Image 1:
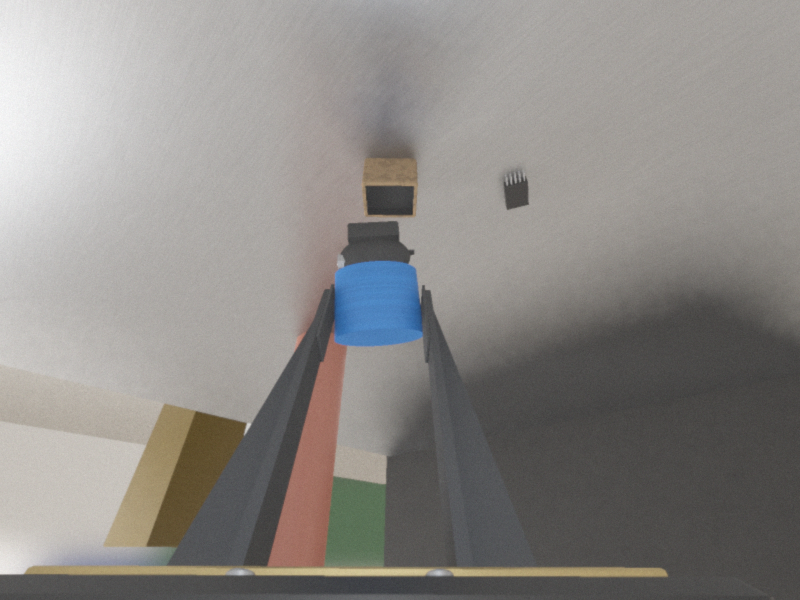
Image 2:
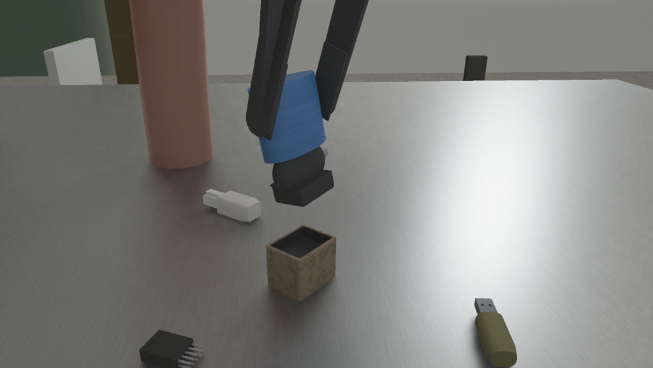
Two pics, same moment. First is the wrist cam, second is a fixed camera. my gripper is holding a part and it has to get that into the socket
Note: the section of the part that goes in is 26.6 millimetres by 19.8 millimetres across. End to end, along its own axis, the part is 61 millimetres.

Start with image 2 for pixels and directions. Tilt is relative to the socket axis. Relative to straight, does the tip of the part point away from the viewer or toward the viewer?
toward
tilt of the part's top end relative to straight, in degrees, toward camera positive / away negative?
-2°
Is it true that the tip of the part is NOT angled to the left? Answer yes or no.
yes
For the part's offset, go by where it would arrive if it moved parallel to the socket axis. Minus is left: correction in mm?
-2.2 mm
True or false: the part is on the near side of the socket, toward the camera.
False
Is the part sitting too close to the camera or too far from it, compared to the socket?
Too far
